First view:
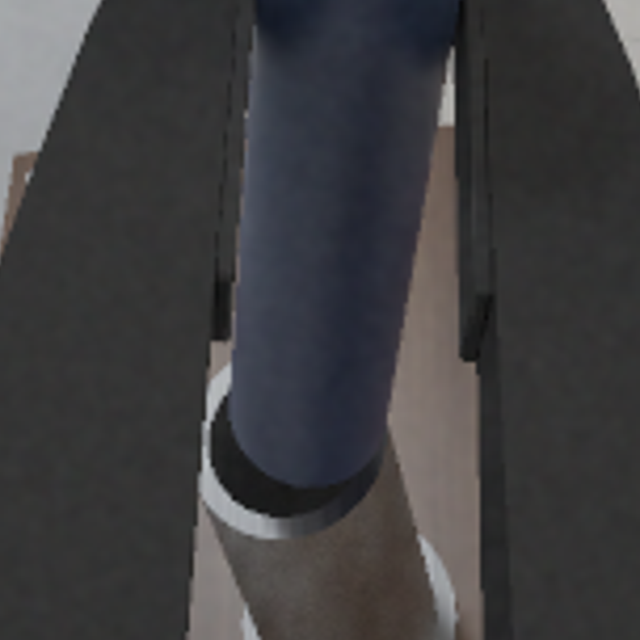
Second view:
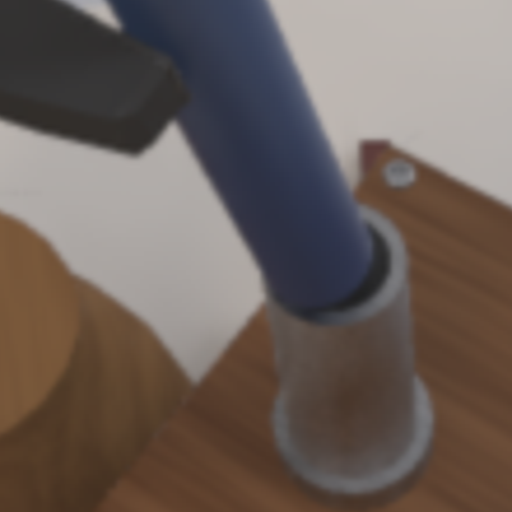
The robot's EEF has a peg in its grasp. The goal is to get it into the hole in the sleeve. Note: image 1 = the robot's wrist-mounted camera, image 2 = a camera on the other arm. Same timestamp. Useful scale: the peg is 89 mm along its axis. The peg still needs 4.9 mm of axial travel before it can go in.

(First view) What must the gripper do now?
Swing the peg's back end 12 degrees left and 5 degrees to the far side, pivoting on its leading end. Shift the peg 2.6 mm left and 1.1 mm to the far side. Then slide it straight in.
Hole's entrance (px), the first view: (287, 436)
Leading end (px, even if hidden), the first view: (307, 411)
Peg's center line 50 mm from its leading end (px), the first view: (345, 94)
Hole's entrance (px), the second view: (332, 261)
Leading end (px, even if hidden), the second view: (316, 254)
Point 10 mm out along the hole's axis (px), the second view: (327, 216)
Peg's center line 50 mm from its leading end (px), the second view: (220, 62)
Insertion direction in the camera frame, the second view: [0.13, 0.72, 0.68]
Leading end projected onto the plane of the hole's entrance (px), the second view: (319, 275)
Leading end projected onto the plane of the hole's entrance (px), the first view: (315, 436)
